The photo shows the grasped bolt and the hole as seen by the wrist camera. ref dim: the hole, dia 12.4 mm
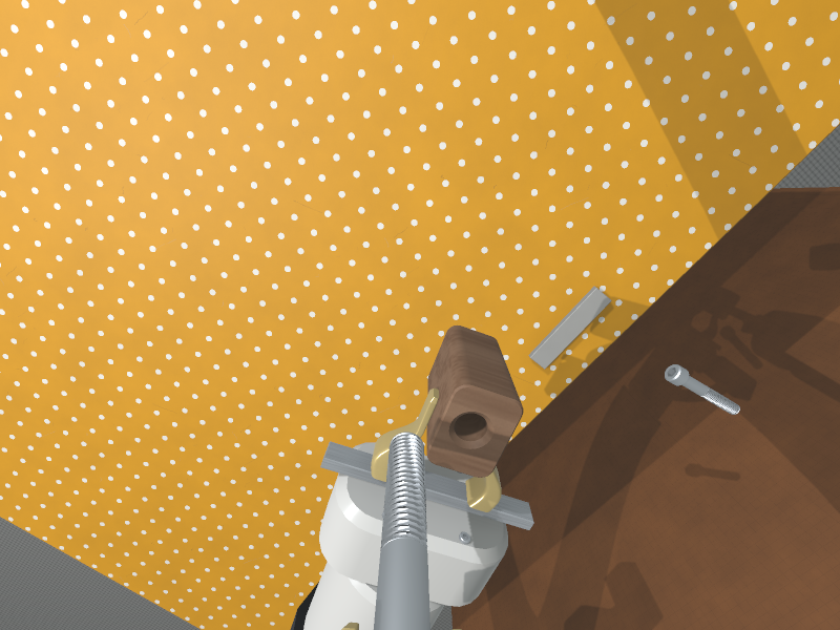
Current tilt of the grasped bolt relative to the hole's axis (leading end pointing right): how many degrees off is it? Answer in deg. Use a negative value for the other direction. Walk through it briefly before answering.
Leading end at [406, 445]
50 mm back along its center line: [403, 589]
If it were straight, that would be at [393, 589]
The difference has a component of 9.3 px right
At about 4.44 px/mm, that's 9.3 / 4.44 = 2.1 mm
Its rear end leans asin(2.1 / 50) = 2° that way, so its leading end points left
So: -2
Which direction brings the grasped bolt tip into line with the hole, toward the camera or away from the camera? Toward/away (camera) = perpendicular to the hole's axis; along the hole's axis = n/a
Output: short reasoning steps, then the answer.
Leading end at [406, 445], hole at [471, 430]
Gap along the axis ≈ 10.8 mm
Pushed straight in, it lands at [408, 426]
Its miss has a component of 5.4 px toward the camera
Scale that way ≈ 2.3 px/mm
Offset = 5.4 / 2.3 = 2.3 mm
So: away
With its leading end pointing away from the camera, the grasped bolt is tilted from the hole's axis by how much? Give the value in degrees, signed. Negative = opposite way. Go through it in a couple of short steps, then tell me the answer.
If it were straight, the grasped bolt would be seen about 38° from end-on
It's seen about 38° from end-on
Its rear end leans 38 - 38 = 0°
So: 0
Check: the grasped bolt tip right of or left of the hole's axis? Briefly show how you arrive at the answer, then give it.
Leading end at [406, 445], hole at [471, 430]
Gap along the axis ≈ 10.8 mm
Pushed straight in, it lands at [408, 426]
Its miss has a component of 62.7 px left
Scale that way ≈ 2.72 px/mm
Offset = 62.7 / 2.72 = 23.1 mm
So: left
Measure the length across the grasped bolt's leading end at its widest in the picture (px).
34 px
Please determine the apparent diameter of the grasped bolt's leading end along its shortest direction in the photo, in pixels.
28 px
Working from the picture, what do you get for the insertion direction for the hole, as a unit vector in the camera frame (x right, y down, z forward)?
[0.03, -0.34, 0.94]
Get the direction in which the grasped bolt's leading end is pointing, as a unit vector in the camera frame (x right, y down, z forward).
[-0.01, -0.34, 0.94]
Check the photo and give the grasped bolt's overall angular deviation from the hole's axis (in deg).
2 degrees
